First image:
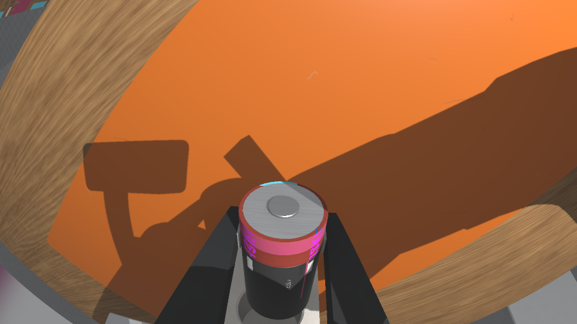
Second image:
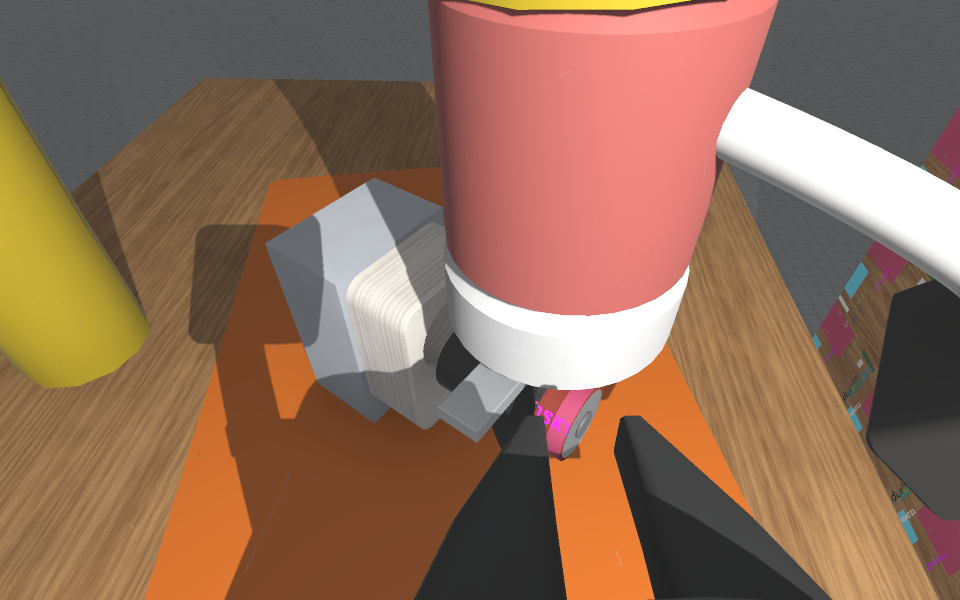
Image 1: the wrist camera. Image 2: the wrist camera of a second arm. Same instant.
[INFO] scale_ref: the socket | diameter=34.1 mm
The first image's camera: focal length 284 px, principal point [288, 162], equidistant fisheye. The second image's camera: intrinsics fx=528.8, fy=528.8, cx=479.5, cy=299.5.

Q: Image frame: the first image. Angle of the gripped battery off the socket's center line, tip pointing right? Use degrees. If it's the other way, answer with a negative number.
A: 0
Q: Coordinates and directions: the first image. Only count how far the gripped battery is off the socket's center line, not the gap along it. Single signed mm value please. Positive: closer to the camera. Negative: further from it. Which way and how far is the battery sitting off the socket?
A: -5.6
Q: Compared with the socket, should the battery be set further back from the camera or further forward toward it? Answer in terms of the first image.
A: Further forward
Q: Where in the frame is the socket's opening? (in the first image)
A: [270, 307]
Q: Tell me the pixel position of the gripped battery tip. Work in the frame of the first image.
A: [278, 292]
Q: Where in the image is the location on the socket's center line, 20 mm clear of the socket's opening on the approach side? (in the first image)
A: [270, 289]
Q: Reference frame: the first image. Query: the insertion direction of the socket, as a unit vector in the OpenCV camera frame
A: [-0.06, 0.83, 0.55]
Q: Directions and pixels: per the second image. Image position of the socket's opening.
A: [450, 330]
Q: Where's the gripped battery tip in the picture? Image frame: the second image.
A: [459, 352]
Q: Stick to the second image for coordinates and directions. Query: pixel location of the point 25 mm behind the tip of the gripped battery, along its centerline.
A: [506, 379]
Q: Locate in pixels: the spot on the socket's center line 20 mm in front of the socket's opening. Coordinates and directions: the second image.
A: [487, 351]
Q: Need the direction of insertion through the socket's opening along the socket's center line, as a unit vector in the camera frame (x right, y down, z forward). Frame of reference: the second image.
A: [-0.80, -0.41, 0.44]
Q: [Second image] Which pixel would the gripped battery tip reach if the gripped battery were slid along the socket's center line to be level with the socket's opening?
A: [446, 344]
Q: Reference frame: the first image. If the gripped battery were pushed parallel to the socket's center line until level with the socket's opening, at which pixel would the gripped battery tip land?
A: [277, 298]
